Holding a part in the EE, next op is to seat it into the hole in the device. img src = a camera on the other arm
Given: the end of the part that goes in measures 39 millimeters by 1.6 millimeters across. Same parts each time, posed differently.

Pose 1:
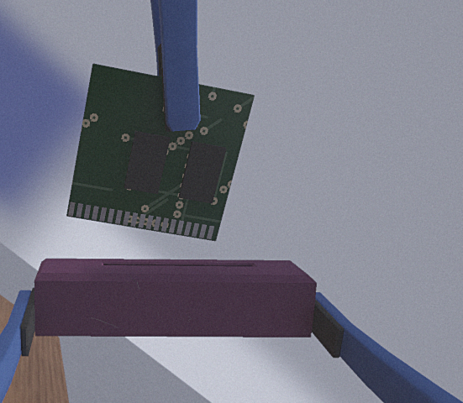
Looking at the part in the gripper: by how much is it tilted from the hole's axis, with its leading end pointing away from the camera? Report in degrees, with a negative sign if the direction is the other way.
+3
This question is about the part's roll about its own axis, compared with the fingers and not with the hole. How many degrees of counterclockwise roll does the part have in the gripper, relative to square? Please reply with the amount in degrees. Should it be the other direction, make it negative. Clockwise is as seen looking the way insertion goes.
+1
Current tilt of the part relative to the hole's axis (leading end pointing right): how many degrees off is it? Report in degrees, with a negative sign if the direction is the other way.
-10
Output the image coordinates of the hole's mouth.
(178, 264)

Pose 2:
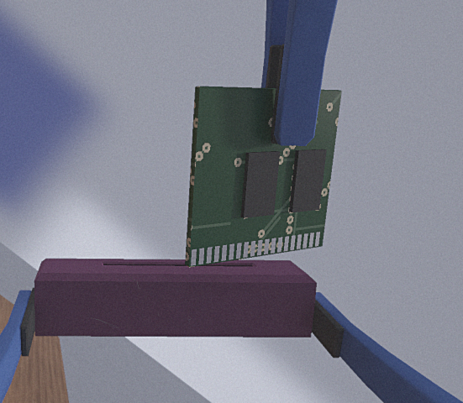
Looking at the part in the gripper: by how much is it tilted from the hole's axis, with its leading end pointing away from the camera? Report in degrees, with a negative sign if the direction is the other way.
+1
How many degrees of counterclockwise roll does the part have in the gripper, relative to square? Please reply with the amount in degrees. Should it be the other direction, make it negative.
+23
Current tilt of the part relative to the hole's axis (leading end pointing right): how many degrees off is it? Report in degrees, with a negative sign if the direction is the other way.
0
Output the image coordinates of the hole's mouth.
(178, 264)

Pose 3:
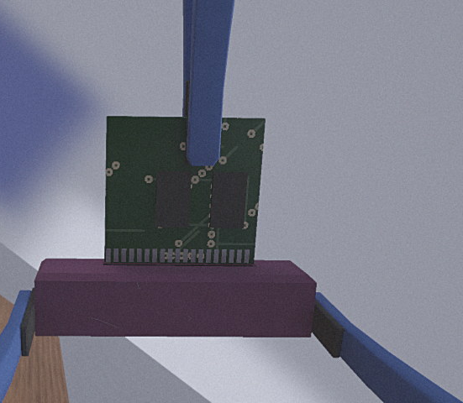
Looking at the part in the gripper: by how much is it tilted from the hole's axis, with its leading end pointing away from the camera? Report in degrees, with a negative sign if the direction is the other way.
0
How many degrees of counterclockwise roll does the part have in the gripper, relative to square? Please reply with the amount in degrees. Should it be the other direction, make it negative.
0
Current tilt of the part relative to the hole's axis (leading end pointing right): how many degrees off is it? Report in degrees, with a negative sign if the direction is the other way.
0
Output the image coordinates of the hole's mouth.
(178, 264)

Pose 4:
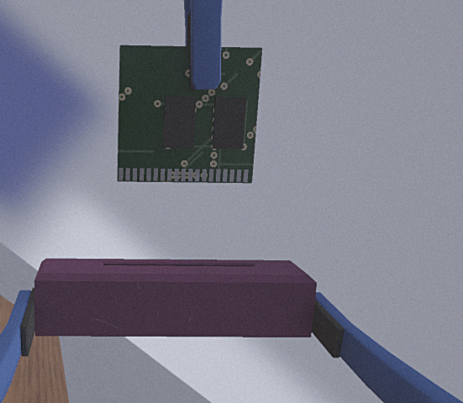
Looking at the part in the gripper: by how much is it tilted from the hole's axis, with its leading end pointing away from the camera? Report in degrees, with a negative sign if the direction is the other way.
0
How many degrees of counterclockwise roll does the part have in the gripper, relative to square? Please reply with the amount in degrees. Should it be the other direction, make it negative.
0
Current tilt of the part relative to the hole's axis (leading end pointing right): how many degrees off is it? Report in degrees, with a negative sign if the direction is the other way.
0
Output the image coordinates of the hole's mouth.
(178, 264)
